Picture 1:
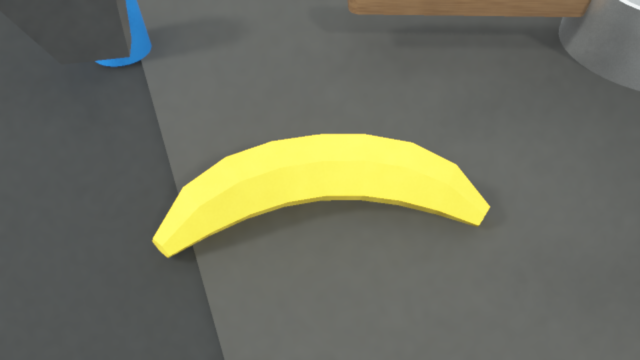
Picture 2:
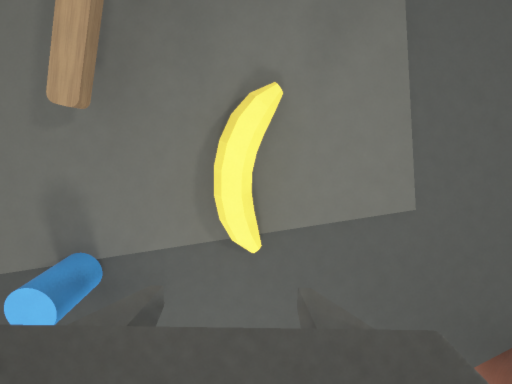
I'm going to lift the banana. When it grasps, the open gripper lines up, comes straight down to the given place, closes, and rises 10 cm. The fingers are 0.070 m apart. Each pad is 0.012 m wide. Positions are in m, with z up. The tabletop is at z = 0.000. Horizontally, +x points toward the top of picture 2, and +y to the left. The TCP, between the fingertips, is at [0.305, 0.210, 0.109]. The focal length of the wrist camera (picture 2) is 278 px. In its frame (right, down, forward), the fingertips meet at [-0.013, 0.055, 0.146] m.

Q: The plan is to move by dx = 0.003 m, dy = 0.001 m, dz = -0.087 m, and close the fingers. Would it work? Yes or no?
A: No

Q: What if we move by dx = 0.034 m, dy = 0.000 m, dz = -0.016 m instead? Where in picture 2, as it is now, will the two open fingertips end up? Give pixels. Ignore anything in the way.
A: [169, 223] and [294, 225]

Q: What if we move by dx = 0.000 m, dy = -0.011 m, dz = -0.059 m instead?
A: [204, 250] and [300, 252]

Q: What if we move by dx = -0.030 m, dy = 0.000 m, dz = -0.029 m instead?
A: [180, 313] and [289, 314]

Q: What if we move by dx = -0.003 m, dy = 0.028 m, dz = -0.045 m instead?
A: [144, 262] and [246, 264]

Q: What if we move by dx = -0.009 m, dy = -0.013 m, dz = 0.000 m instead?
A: [189, 310] and [321, 312]

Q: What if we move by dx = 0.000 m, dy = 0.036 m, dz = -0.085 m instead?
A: [152, 238] and [238, 239]

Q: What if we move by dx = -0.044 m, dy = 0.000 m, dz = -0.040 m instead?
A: [186, 320] and [286, 321]
